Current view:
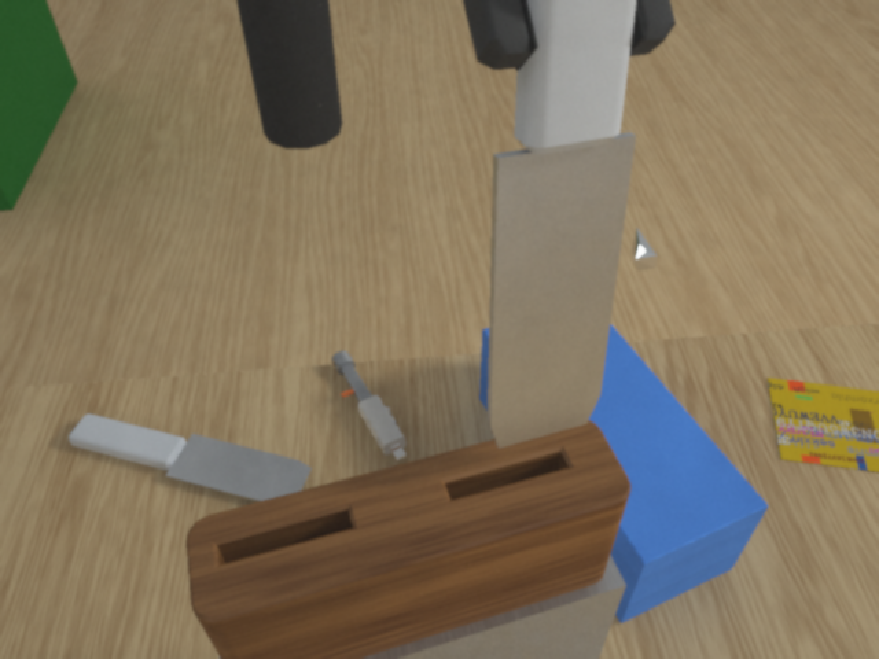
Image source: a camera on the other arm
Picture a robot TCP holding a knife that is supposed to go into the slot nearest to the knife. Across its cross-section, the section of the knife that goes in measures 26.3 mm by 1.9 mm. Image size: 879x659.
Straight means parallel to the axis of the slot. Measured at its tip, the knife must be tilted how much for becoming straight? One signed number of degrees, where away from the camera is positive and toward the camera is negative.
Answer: +11°
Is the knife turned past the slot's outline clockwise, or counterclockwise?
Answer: counterclockwise
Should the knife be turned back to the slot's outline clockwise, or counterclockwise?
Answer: clockwise
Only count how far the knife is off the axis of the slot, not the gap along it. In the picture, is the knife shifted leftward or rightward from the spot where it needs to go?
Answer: It's shifted rightward.
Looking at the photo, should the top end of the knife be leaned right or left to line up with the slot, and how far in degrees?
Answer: Right, 2°
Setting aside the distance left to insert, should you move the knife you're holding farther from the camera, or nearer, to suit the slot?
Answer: Nearer
